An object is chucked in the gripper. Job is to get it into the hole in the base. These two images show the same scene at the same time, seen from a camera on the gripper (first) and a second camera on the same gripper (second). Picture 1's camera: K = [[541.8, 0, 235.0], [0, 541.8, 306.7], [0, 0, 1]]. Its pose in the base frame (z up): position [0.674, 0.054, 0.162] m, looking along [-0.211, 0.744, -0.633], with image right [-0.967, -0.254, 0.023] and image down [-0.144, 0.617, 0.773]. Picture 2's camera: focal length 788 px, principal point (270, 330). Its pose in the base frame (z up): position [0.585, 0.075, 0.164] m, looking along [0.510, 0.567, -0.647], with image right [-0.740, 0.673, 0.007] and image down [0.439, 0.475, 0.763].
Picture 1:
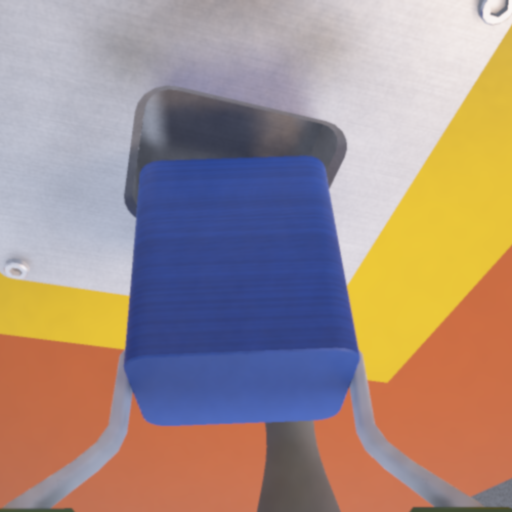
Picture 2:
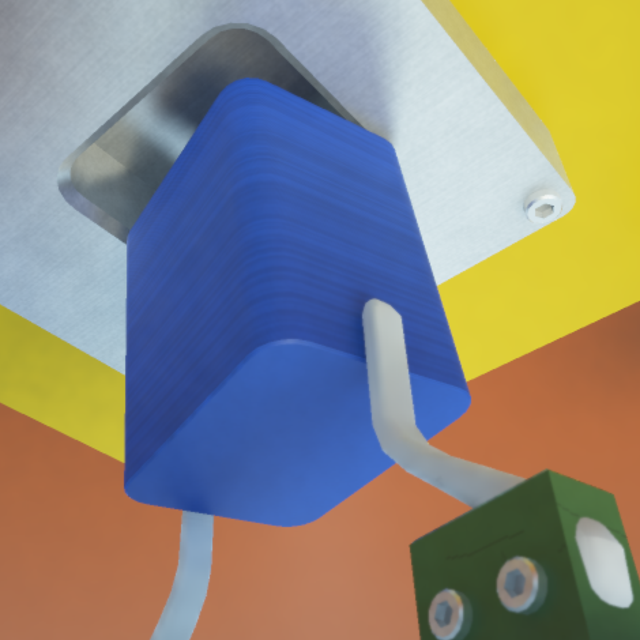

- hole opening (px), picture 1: (231, 177)
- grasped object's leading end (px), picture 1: (233, 208)
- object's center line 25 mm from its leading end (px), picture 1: (237, 288)
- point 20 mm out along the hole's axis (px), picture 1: (232, 232)
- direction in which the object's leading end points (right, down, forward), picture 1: [-0.04, -0.84, 0.55]
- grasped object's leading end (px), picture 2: (256, 200)
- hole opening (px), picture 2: (216, 173)
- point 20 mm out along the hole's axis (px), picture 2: (212, 252)
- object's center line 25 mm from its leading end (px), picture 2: (271, 307)
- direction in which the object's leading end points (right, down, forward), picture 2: [-0.10, -0.79, 0.61]
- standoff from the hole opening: 2.5 mm
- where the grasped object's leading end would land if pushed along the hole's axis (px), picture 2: (256, 191)
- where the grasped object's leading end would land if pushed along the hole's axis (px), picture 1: (233, 202)

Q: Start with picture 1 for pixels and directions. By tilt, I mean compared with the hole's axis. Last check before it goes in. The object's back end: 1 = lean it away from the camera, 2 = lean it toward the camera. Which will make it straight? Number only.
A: 2

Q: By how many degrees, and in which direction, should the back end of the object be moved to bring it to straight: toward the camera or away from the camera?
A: 6°, toward the camera

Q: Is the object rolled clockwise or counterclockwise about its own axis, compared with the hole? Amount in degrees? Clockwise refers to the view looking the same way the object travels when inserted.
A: 15° counterclockwise

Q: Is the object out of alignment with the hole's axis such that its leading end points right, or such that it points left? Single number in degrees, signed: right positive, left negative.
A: -1

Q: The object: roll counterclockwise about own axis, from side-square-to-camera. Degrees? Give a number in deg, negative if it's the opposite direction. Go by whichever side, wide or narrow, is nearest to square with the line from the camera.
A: -1

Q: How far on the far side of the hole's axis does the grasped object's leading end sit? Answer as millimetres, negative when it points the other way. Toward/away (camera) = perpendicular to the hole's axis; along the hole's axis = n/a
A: +8.2

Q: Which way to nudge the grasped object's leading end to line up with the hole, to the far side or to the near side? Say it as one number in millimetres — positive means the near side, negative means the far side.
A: +8.2
